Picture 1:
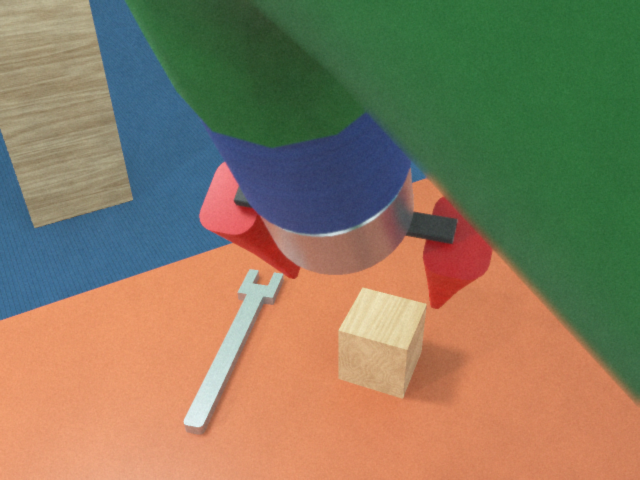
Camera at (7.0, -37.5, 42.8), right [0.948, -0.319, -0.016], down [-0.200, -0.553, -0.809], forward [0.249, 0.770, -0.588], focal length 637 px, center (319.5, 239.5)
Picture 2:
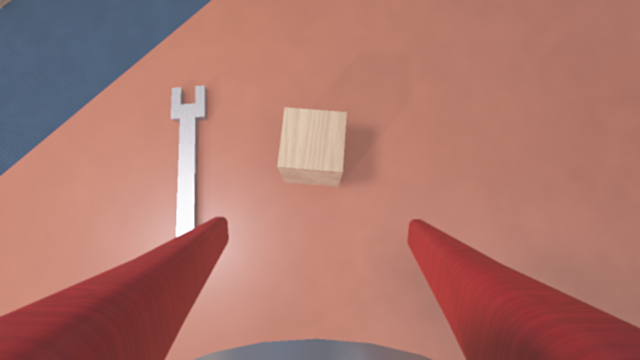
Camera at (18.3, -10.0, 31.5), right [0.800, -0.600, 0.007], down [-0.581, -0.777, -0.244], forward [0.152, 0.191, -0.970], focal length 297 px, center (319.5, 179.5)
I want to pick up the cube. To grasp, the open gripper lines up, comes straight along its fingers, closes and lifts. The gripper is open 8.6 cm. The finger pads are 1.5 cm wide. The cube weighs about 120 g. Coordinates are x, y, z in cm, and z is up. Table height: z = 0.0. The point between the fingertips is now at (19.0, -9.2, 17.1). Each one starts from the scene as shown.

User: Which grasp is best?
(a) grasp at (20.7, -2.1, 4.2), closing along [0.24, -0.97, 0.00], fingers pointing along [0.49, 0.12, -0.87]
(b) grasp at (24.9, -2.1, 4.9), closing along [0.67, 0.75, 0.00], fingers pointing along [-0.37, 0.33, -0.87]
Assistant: (b)
